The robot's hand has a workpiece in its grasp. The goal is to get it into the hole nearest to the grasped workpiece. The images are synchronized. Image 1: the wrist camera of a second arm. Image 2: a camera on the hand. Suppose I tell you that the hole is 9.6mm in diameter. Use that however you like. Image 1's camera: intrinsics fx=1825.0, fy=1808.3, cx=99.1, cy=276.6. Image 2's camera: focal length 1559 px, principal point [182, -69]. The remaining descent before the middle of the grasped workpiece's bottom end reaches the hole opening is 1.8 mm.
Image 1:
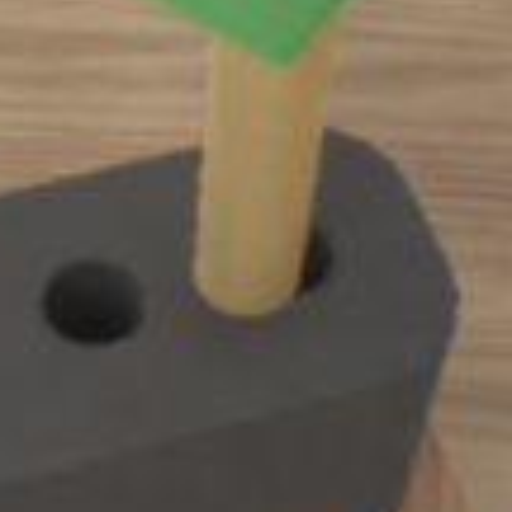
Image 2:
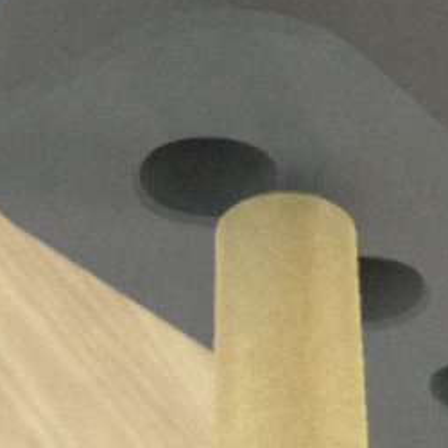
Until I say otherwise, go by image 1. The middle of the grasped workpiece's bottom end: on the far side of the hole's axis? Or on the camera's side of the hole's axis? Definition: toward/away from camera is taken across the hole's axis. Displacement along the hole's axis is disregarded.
camera's side

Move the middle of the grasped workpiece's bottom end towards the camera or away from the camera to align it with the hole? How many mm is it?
4.7 mm away
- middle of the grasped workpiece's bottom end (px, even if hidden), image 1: [246, 278]
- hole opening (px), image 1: [280, 252]
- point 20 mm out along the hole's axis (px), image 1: [300, 114]
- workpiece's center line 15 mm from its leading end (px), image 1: [258, 177]
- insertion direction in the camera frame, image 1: [0.00, 0.57, 0.82]
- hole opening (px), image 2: [208, 183]
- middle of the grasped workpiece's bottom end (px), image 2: [285, 221]
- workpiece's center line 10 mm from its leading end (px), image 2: [288, 355]
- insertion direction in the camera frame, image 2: [0.03, -0.72, 0.69]
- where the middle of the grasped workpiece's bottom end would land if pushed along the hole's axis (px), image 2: [284, 199]
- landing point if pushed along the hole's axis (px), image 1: [244, 289]

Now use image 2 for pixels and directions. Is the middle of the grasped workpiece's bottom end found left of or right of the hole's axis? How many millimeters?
5.2 mm right

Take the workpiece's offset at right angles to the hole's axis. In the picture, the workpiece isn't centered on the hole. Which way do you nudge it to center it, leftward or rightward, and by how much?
Leftward, 5.2 mm

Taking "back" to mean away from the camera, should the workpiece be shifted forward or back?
forward

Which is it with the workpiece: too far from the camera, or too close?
Too far from the camera, 1.8 mm.
